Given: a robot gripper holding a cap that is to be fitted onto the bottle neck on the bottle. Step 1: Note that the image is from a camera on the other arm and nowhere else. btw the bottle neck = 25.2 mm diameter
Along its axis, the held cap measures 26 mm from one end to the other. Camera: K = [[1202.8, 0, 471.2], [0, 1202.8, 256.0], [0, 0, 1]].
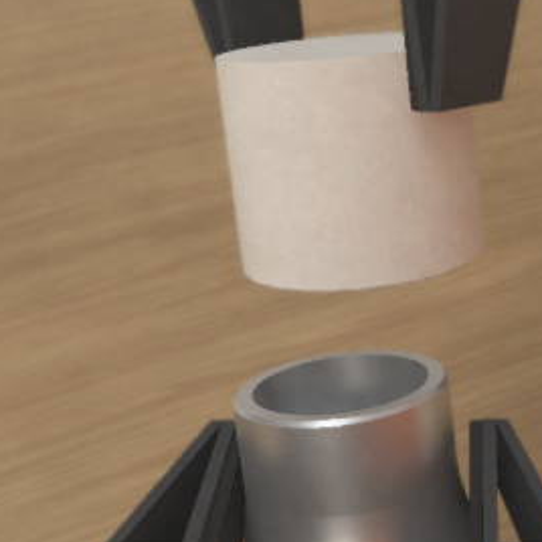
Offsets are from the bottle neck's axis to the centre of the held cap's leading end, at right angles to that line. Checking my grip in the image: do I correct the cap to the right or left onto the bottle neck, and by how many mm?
Left, 4.6 mm
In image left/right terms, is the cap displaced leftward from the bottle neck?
No
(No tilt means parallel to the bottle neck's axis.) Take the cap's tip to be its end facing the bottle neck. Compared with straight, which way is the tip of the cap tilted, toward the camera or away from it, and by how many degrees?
Away from the camera, 2°
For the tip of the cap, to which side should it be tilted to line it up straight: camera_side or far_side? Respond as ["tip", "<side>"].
["tip", "camera_side"]
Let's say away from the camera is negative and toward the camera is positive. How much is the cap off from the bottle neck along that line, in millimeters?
-11.4 mm
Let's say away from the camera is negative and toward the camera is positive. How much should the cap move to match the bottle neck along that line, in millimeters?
+11.4 mm
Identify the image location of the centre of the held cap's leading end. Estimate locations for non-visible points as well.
(364, 256)
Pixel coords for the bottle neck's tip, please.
(341, 382)
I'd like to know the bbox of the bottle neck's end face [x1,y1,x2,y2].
[236, 350, 443, 421]
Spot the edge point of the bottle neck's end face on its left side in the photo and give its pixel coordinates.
(236, 396)
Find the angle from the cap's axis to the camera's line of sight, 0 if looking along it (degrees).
75 degrees
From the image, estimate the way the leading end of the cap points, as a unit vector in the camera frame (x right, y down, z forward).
[0.08, 0.96, 0.26]
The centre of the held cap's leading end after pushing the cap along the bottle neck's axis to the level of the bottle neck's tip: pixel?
(375, 349)
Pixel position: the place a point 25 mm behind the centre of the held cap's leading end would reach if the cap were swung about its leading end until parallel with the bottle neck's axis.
(341, 53)
